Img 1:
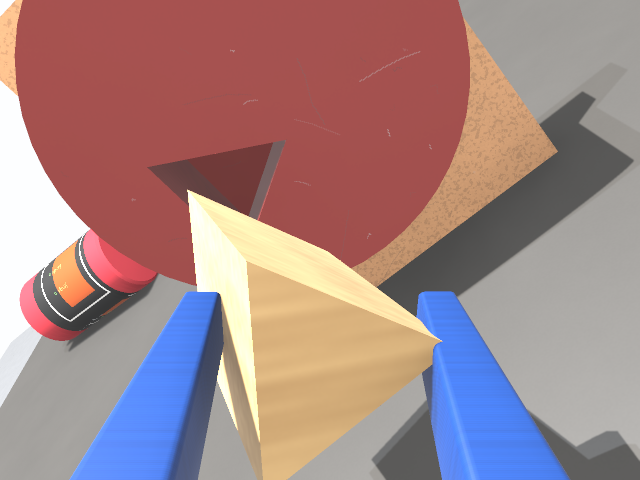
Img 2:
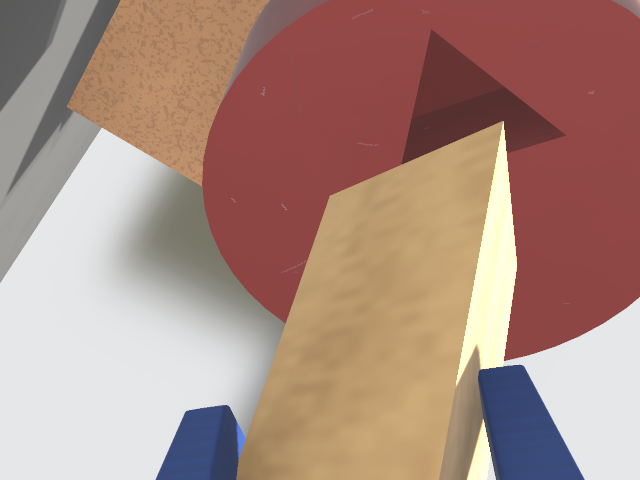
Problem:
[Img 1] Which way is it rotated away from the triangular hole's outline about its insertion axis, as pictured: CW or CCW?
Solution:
CW
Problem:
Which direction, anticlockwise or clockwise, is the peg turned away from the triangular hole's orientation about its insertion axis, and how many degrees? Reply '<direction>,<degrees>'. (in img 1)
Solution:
clockwise,40
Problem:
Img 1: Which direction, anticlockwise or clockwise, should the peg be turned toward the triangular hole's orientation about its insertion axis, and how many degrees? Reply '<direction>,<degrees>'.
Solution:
anticlockwise,40
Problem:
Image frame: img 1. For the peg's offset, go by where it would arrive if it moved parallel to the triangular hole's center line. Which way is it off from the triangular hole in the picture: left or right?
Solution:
Right
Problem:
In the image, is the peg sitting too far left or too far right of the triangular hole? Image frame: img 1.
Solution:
Right
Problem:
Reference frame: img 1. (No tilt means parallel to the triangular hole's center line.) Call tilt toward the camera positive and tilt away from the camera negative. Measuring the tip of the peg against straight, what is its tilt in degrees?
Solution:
-15°
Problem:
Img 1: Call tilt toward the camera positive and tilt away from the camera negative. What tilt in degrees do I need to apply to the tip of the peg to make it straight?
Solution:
+15°
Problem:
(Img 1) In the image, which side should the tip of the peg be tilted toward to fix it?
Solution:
Right
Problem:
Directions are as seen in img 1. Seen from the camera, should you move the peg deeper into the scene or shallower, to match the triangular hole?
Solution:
Shallower
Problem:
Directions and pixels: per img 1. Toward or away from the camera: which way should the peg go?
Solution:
Toward the camera
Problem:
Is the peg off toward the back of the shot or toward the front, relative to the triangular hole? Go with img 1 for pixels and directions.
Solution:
Toward the back
